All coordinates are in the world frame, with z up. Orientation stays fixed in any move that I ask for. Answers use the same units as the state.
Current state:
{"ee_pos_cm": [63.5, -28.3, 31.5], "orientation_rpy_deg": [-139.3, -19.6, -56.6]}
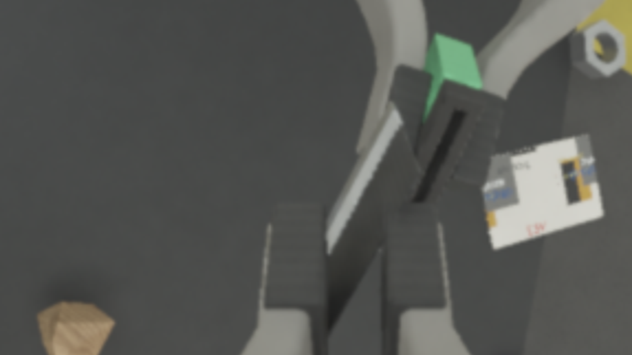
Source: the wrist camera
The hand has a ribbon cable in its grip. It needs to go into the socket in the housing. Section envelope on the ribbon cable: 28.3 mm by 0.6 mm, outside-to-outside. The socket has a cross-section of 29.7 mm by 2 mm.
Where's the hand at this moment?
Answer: [63.5, -28.3, 31.5]
